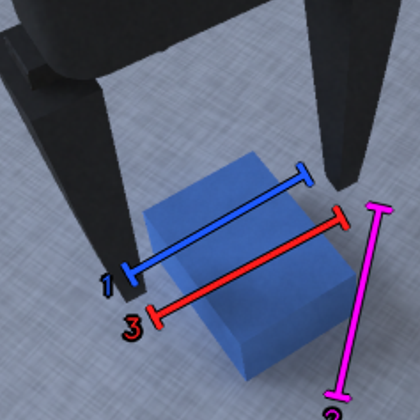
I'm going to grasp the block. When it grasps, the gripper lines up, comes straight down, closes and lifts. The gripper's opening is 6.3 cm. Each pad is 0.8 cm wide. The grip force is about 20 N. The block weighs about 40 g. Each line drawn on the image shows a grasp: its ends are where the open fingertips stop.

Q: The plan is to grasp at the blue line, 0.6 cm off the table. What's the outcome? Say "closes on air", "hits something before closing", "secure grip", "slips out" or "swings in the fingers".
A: secure grip
